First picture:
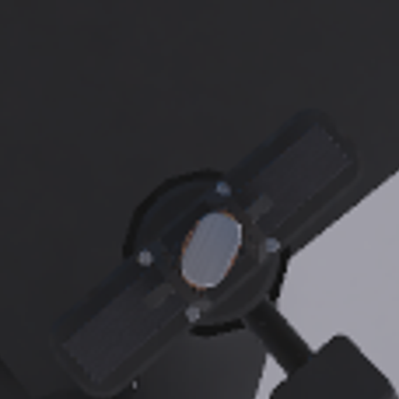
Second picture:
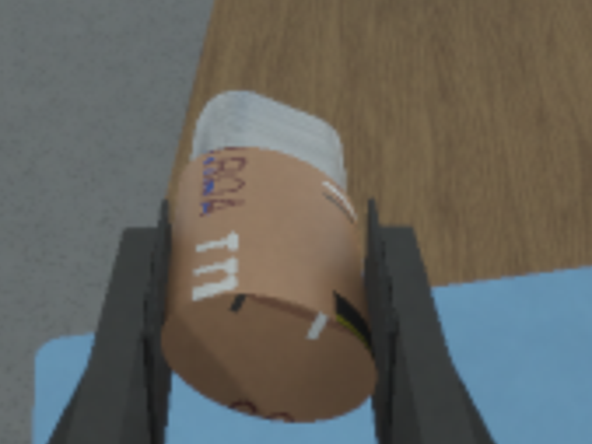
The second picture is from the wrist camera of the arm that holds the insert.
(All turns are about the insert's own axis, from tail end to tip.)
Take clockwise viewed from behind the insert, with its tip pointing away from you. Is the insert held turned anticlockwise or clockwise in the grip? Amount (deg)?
24° clockwise
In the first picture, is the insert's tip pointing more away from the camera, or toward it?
toward
